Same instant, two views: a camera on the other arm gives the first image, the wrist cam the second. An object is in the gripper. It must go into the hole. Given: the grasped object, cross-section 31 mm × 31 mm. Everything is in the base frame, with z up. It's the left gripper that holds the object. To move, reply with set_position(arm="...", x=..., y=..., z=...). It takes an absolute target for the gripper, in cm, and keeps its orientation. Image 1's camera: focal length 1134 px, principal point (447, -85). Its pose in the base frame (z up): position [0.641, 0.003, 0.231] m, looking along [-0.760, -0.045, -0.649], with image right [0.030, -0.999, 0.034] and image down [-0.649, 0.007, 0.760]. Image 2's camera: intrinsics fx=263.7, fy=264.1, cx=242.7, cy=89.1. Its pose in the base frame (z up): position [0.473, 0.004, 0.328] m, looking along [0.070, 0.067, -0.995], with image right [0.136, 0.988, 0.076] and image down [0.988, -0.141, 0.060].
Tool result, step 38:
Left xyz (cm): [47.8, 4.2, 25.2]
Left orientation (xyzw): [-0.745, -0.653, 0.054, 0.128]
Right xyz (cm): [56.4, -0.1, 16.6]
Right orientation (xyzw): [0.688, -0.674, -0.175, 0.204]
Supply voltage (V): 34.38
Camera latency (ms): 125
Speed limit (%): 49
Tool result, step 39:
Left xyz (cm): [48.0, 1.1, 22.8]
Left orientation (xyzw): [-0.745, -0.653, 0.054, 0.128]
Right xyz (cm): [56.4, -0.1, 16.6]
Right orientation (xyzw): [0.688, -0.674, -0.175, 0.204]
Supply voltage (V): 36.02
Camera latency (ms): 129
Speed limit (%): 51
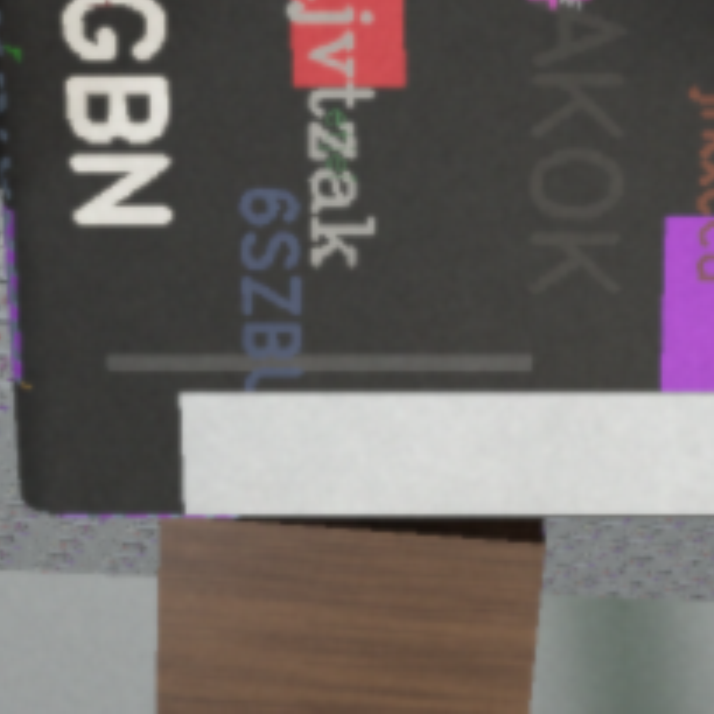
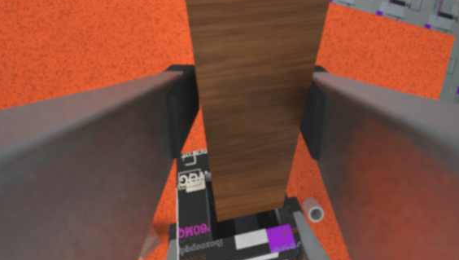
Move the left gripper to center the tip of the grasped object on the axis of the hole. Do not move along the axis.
set_position(arm="left", x=48.1, y=0.8, z=23.0)
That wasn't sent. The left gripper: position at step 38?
[47.8, 4.2, 25.2]
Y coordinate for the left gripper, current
1.1
